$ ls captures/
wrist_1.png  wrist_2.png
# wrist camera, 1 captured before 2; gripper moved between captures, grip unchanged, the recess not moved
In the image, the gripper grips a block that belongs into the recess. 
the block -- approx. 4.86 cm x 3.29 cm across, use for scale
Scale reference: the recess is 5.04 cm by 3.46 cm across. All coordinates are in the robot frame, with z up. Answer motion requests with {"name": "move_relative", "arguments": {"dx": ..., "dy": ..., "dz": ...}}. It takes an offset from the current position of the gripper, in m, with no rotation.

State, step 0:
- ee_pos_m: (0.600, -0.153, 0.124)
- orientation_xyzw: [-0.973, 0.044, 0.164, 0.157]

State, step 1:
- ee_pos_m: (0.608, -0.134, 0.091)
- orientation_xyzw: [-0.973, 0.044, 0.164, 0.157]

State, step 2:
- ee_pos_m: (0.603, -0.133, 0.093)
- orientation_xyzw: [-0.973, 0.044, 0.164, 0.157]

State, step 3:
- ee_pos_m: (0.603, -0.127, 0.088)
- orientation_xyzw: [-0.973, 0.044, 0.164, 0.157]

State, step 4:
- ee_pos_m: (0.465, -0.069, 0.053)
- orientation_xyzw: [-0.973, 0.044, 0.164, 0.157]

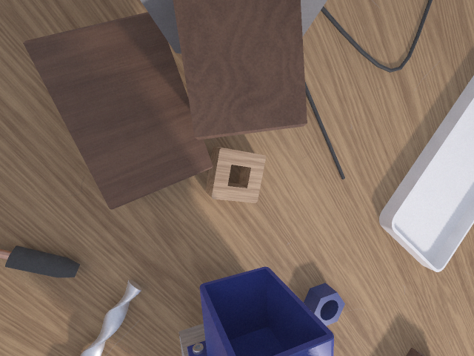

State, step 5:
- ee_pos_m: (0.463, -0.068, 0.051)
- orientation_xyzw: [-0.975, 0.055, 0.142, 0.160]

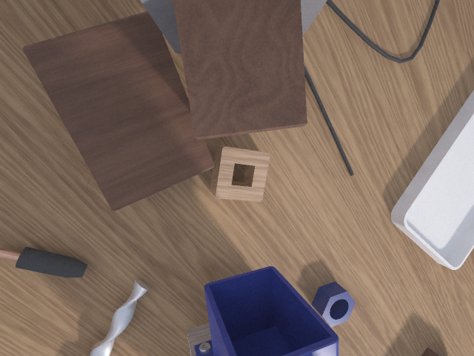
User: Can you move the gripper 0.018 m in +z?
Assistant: {"name": "move_relative", "arguments": {"dx": 0.000, "dy": 0.000, "dz": 0.018}}
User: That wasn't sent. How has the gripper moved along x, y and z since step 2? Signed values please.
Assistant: (-0.140, 0.065, -0.042)
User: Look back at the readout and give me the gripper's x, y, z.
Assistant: (0.463, -0.068, 0.051)
